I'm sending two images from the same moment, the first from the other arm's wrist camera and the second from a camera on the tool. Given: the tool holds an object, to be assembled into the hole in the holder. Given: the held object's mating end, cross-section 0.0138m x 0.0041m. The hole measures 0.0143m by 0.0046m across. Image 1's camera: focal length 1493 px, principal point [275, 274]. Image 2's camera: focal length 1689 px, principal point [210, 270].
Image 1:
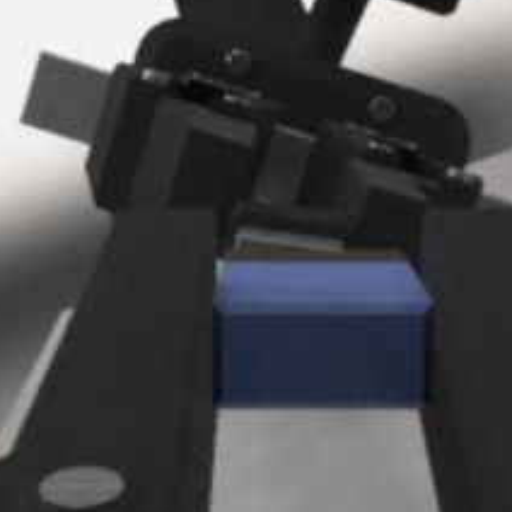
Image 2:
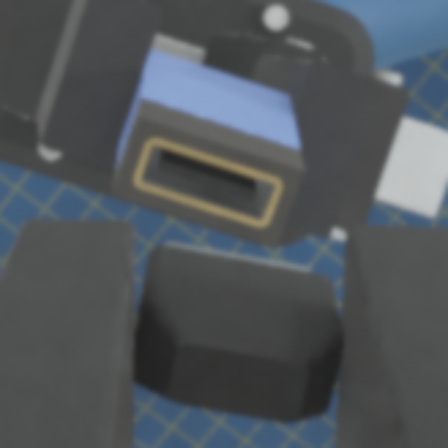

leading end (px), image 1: [288, 258]
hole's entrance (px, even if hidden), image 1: [312, 291]
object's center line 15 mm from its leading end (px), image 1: [288, 241]
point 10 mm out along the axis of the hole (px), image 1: [310, 278]
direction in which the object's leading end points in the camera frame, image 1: [-0.01, 0.16, -0.99]
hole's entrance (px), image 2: [208, 182]
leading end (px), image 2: [233, 273]
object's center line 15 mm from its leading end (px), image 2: [235, 329]
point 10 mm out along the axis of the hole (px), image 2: [208, 210]
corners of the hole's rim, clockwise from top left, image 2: [152, 143], [276, 184], [262, 221], [139, 181]
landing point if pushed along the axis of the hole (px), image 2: [229, 189]
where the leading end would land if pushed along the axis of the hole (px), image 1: [290, 292]
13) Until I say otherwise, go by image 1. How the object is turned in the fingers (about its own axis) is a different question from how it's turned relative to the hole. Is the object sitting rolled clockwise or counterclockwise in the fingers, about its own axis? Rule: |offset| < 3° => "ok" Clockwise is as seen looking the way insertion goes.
clockwise
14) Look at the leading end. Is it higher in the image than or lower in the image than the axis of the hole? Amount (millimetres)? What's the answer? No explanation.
0.0 mm
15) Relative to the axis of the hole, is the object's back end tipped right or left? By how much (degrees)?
0.7° right
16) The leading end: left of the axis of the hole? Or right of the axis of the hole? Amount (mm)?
2.4 mm left
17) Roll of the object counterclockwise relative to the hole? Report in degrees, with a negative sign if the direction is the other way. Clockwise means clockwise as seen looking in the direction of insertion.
7.9
